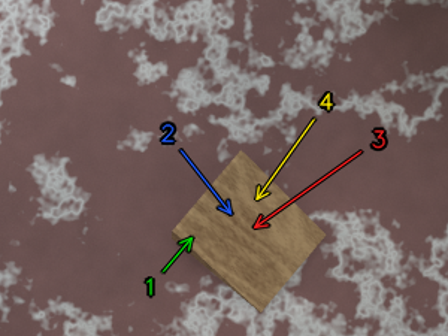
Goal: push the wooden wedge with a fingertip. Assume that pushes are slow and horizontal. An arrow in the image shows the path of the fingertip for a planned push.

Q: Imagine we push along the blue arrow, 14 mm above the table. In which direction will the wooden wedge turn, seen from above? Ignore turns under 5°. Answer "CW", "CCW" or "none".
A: none
